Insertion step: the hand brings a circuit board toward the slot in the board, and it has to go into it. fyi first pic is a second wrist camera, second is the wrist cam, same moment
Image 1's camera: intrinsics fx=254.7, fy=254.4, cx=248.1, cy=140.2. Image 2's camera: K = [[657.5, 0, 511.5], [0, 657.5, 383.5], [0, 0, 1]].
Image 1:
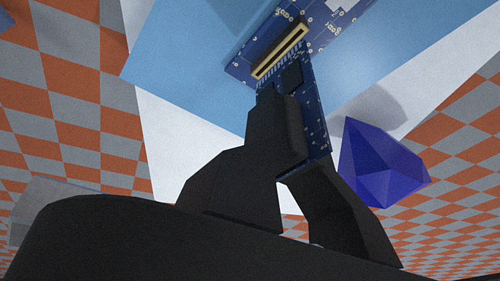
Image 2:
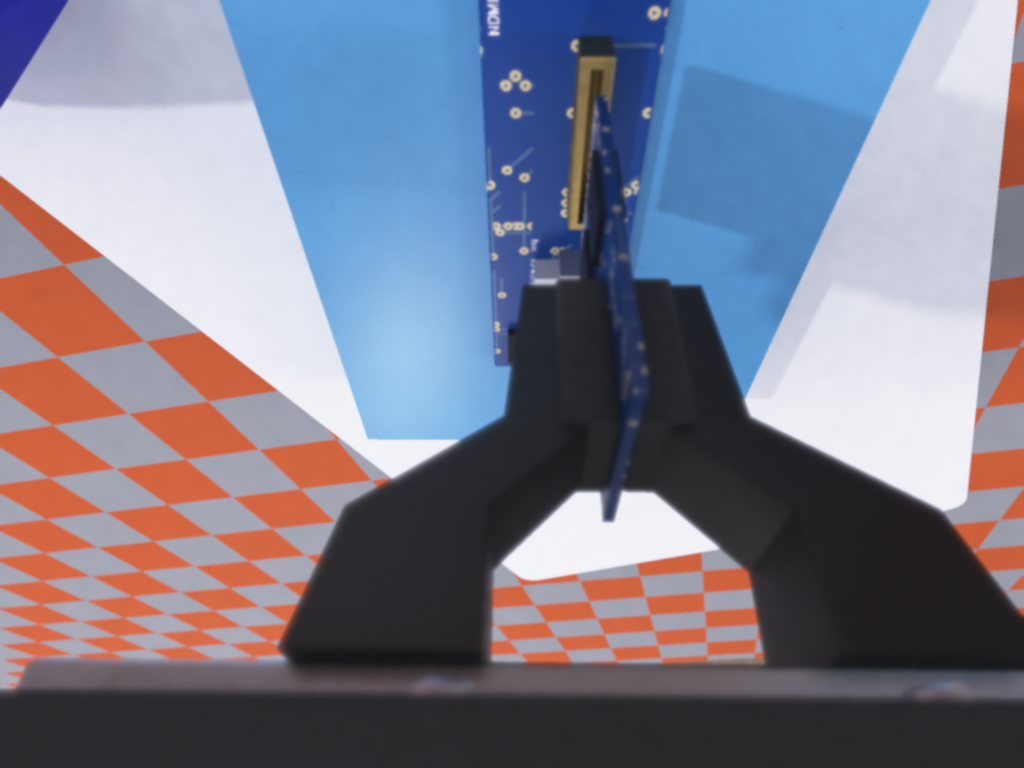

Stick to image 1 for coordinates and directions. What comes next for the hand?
It's lined up and straight, so push it straight in.
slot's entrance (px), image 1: (277, 54)
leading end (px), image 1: (278, 63)
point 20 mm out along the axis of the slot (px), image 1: (280, 83)
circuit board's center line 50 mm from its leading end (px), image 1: (289, 161)
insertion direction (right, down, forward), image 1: [0.01, -0.79, 0.62]
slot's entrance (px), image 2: (589, 154)
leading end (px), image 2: (592, 179)
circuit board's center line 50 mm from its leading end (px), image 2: (619, 437)
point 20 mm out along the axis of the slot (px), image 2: (597, 231)
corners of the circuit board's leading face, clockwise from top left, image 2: (595, 94), (606, 94), (589, 248), (580, 248)
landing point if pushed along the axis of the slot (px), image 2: (589, 154)
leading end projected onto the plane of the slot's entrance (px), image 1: (277, 54)

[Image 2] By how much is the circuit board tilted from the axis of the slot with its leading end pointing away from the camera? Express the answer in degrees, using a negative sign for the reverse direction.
0
